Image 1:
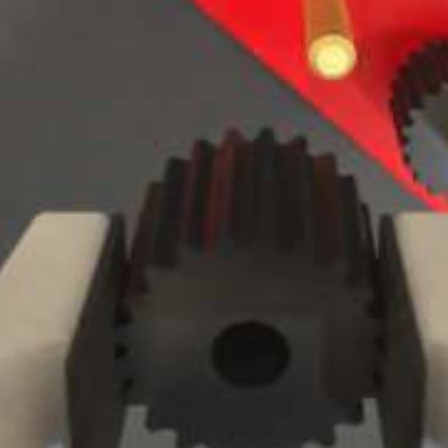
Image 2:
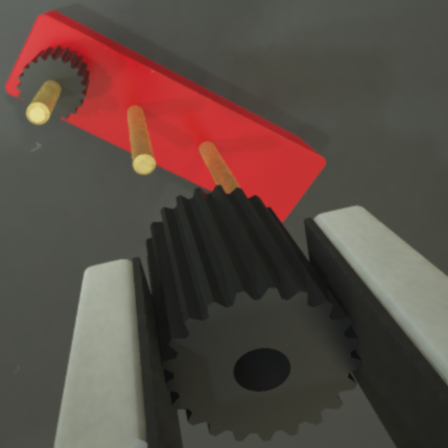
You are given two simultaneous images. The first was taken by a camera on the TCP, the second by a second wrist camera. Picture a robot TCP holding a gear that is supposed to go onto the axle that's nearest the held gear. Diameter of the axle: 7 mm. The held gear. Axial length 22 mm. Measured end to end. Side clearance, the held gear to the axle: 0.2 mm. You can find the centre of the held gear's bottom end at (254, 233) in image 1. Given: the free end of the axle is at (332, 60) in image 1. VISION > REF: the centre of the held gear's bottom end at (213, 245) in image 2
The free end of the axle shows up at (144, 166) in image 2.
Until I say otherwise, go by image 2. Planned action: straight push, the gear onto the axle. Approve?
No. Move the gear 11 mm to the left and 4 mm further from the camera. Then push it straight on.
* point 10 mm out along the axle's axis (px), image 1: (336, 85)
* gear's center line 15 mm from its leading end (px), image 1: (252, 309)
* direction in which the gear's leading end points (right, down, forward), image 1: [0.00, -0.38, 0.93]
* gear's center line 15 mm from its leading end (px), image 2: (241, 318)
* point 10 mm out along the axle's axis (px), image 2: (147, 184)
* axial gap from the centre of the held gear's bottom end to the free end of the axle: 43 mm
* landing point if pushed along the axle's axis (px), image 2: (175, 144)
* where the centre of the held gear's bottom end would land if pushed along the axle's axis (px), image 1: (259, 89)
